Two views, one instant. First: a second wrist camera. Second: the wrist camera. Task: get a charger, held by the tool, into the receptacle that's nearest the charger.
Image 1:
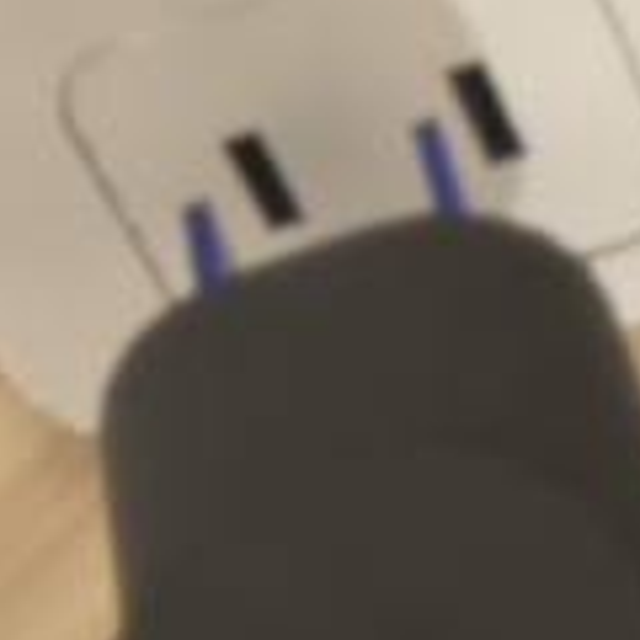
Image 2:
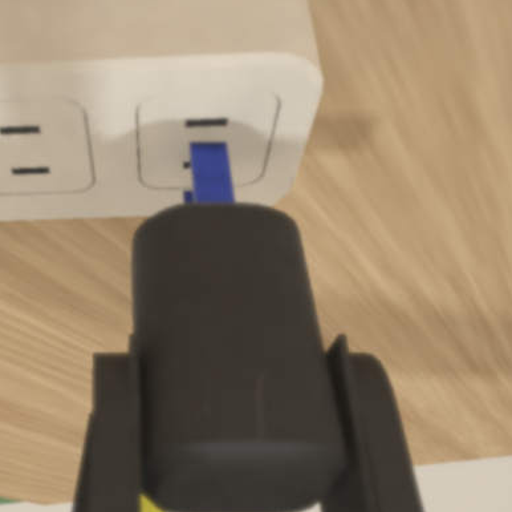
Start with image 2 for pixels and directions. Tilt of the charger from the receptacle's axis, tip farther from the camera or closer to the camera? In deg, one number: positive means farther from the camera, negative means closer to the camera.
8

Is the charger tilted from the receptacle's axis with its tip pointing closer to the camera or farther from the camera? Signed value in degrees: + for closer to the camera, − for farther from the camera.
-8

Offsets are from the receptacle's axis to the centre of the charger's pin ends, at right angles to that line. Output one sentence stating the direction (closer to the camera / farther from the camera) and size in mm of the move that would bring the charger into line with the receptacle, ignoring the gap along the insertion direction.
Move it 3 mm closer to the camera.

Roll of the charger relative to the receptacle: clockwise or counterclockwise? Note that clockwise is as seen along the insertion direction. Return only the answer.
Clockwise

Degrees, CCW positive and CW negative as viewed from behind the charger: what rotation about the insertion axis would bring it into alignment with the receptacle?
4°

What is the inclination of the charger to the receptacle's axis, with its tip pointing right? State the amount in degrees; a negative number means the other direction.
-1
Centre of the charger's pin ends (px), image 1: [326, 200]
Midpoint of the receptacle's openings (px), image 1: [374, 147]
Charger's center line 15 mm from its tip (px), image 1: [374, 400]
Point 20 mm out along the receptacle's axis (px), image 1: [386, 430]
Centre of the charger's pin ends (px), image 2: [203, 168]
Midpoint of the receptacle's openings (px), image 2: [204, 144]
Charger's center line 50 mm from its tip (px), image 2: [234, 446]
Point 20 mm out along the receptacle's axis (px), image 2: [213, 245]
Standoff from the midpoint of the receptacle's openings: 3 mm
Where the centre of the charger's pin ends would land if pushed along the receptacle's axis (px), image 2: [202, 153]
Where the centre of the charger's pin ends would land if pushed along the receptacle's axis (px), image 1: [325, 159]
